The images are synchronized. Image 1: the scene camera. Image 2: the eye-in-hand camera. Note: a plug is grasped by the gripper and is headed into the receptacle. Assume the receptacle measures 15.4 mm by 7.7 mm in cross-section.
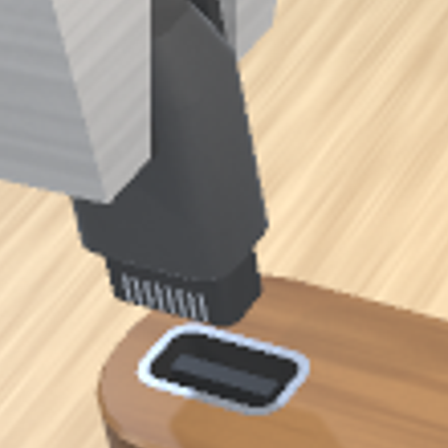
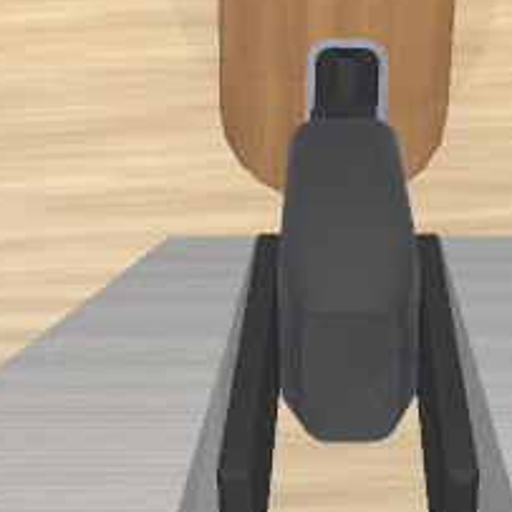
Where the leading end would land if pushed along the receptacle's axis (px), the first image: [202, 360]
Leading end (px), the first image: [187, 292]
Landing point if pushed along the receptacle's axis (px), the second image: [343, 127]
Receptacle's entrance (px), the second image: [345, 107]
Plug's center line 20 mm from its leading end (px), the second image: [346, 263]
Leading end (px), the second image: [342, 162]
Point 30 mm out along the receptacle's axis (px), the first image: [172, 131]
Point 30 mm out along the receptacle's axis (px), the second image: [344, 247]

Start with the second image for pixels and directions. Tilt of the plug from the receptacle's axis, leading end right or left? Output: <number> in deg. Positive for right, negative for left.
-1

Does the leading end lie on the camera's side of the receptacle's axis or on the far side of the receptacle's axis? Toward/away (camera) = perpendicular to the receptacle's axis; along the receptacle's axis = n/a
Far side

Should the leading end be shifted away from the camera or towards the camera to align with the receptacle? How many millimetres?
2.7 mm towards
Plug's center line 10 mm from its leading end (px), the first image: [171, 215]
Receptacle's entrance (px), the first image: [223, 368]

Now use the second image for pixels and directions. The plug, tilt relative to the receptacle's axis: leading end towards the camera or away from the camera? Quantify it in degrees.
1° away

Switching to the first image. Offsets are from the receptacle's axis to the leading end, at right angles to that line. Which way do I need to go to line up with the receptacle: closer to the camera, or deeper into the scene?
Closer to the camera.

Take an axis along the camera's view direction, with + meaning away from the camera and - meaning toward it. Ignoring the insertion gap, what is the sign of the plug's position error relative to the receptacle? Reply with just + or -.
+
